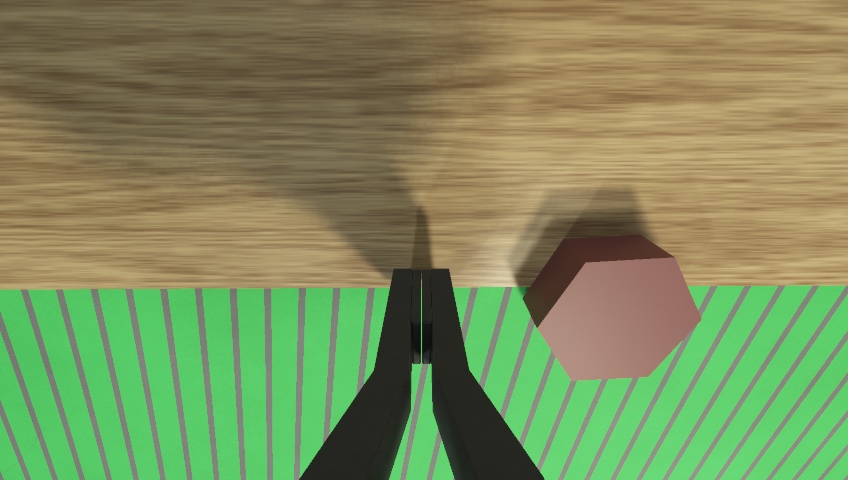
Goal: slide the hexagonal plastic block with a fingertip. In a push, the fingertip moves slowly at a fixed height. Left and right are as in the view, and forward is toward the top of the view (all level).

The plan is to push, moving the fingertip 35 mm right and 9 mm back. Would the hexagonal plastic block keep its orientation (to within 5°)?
No

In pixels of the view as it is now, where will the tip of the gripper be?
[551, 318]
